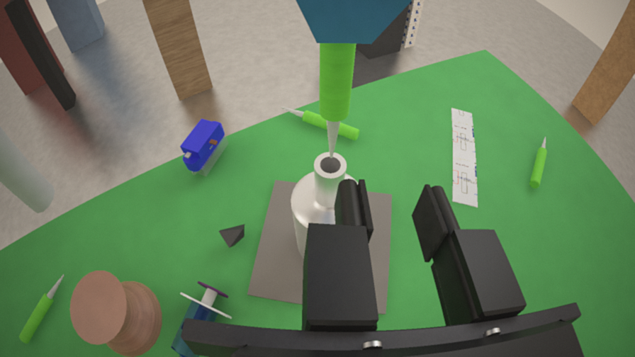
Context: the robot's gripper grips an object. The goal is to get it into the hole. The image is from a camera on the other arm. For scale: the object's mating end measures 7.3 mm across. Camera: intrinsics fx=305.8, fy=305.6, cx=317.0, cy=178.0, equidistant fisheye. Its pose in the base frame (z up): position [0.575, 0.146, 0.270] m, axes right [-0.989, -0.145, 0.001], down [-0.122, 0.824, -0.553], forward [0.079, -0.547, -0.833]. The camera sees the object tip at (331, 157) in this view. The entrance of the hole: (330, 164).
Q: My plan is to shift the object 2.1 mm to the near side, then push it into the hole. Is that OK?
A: Not yet. That move goes the wrong way. Shift the object 2.1 mm to the far side. Then guide it straight in.
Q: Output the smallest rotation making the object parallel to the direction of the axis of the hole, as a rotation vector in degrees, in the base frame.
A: [0, 0, 0]
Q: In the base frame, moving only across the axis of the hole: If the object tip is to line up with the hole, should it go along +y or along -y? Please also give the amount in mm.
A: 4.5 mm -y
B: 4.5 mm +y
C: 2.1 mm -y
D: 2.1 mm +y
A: C
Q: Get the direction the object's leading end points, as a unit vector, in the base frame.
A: [0.00, 0.00, -1.00]
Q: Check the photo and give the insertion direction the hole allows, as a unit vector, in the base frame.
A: [0.00, 0.00, -1.00]
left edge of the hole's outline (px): (319, 164)
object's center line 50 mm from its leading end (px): (335, 81)
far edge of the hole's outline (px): (330, 156)
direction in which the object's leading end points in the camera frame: [0.00, 0.55, 0.83]
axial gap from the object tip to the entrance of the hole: 9.8 mm
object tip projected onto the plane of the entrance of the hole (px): (330, 167)
